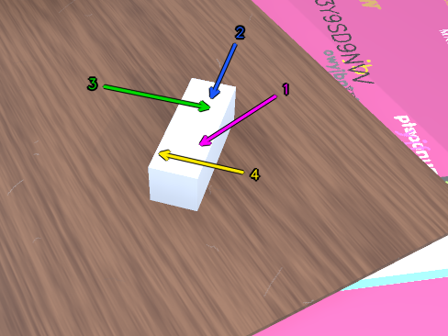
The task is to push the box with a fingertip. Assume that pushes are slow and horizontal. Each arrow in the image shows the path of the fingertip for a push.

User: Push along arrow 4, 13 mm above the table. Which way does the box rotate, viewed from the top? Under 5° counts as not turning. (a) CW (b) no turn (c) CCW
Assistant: a
